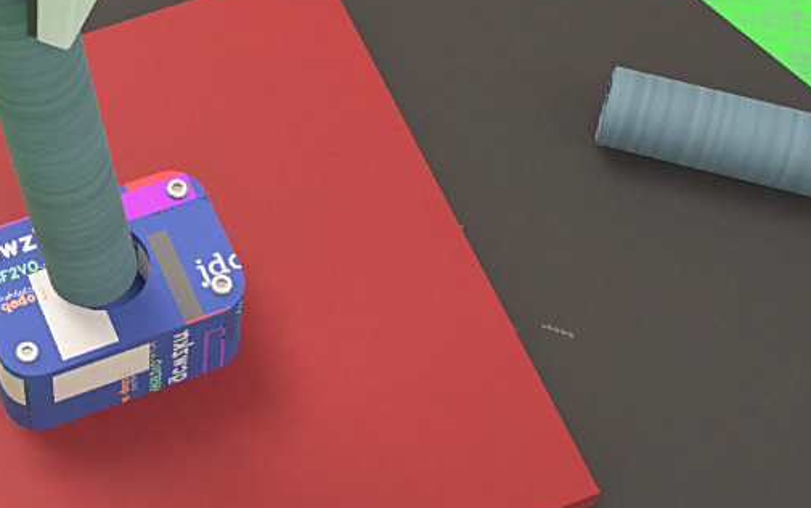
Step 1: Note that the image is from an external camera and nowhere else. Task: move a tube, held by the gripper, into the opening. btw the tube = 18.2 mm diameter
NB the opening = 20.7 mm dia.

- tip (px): (92,268)
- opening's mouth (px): (100,265)
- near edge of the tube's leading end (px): (93,306)
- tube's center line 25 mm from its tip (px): (73,200)
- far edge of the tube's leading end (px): (91,230)
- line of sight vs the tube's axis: 33°
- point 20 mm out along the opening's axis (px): (98,217)
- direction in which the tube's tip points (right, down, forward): [0.11, 0.52, 0.85]
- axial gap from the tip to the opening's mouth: 6 mm
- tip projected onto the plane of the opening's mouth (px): (93,281)

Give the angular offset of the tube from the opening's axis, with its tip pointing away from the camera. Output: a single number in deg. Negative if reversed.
-4

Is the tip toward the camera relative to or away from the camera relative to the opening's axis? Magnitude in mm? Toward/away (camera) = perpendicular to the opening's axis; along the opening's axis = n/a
4 mm toward

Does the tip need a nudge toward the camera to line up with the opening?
no
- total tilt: 8°
